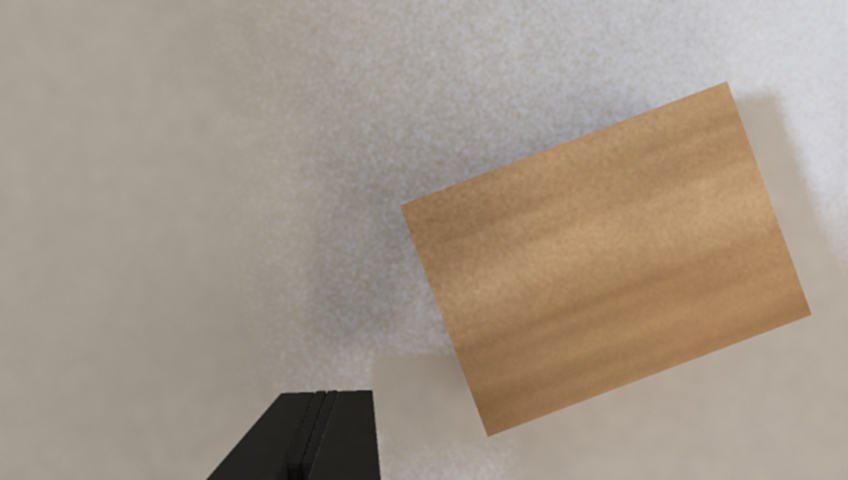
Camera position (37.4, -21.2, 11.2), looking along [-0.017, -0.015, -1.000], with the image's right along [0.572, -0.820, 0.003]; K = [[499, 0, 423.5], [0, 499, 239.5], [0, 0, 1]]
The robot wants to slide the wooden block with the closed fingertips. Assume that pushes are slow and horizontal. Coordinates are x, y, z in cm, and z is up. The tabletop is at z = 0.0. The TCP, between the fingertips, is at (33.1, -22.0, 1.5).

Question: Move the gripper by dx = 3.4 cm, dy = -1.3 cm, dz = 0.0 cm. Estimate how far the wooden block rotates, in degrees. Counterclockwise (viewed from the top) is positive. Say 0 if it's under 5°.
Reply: 0
